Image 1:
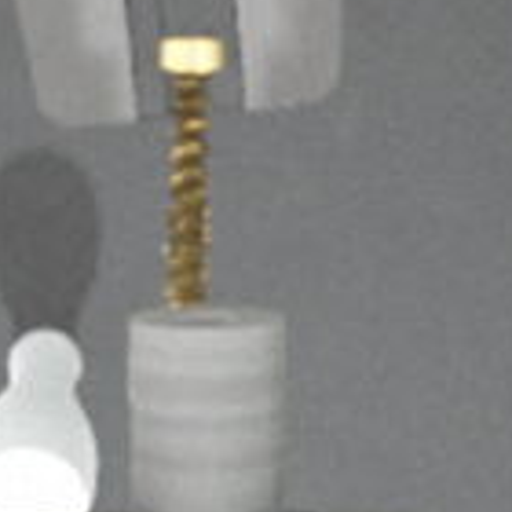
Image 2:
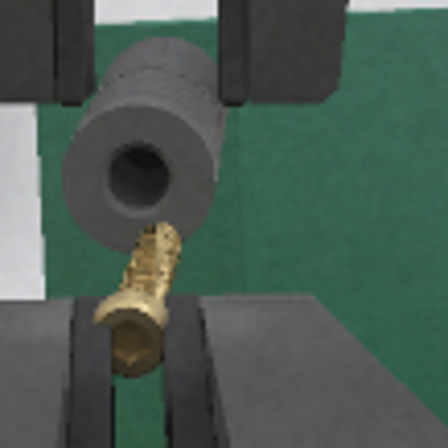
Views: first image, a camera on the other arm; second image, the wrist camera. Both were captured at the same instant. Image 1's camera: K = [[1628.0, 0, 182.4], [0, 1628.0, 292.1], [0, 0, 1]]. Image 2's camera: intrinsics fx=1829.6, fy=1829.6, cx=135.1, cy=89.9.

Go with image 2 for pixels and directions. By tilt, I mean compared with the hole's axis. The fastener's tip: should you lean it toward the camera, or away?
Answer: away
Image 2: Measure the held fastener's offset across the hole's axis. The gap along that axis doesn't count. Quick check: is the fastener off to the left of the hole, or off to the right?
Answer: It's off to the right.
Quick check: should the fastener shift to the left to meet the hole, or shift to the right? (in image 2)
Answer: It should shift to the left.
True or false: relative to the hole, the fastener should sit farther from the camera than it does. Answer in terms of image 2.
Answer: False
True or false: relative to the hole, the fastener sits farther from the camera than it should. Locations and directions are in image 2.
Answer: True
